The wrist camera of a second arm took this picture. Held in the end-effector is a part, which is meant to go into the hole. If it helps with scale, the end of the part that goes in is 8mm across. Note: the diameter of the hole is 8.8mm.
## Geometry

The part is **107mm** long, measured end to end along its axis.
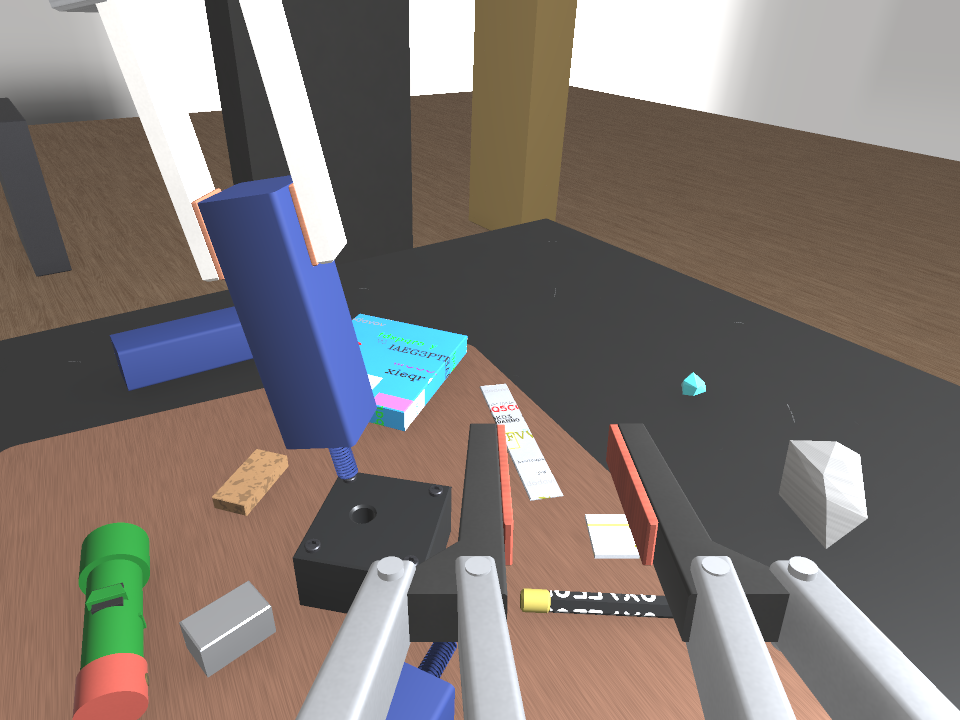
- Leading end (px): [348, 473]
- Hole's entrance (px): [363, 513]
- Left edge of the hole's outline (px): [351, 515]
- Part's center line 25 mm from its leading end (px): [329, 417]
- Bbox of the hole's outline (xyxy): [351, 506, 374, 521]
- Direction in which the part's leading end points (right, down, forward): [0.17, 0.88, 0.45]
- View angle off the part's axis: 56.9°
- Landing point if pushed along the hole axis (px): [351, 513]
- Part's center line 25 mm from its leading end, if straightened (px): [343, 418]
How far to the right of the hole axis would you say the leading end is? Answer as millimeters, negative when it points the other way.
-4
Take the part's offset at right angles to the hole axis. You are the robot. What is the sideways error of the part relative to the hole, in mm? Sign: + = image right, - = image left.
-4 mm
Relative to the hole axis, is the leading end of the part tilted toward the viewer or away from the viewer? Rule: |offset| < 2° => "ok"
Toward
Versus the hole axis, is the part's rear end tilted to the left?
Yes
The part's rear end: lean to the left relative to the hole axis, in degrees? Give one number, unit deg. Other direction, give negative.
+10.8
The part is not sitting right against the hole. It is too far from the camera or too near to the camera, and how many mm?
Too far from the camera, by 1 mm.
